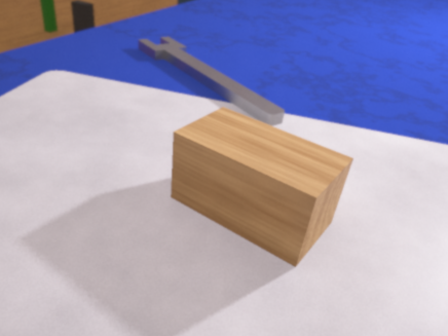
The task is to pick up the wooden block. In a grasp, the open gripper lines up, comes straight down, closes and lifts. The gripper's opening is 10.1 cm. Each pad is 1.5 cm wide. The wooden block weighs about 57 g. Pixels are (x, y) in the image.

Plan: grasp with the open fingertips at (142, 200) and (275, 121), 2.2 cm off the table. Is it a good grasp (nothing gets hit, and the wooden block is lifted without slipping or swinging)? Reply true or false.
true
